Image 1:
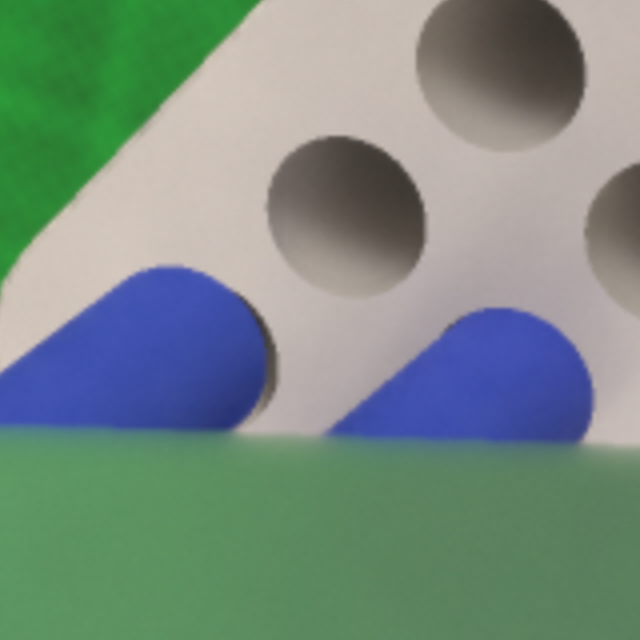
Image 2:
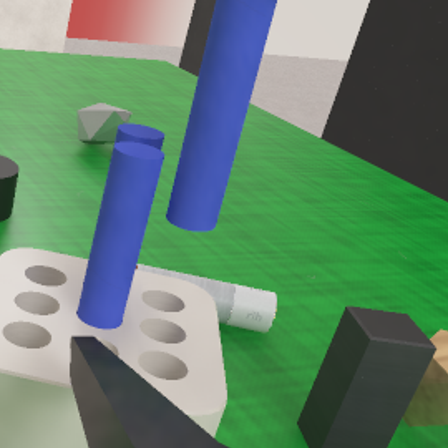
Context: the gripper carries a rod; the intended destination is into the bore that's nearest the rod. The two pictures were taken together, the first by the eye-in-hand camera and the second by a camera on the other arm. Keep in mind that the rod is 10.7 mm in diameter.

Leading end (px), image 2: (190, 220)
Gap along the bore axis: 28.1 mm
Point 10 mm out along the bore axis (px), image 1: (284, 260)
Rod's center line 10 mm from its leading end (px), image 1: (113, 407)
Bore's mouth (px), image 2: (162, 330)
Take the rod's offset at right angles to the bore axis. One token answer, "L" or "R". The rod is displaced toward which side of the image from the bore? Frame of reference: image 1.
R
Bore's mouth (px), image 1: (345, 217)
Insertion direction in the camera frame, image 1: [0.55, -0.24, 0.80]
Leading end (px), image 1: (179, 353)
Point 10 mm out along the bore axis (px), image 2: (173, 293)
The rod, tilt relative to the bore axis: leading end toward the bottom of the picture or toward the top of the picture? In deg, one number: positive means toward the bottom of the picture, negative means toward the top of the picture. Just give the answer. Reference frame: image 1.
1
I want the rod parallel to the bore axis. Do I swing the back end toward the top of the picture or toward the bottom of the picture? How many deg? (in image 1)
Down, 1°
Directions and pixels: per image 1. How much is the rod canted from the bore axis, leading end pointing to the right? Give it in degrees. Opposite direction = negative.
-3
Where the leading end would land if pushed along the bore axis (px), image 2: (159, 330)
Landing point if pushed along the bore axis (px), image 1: (360, 222)
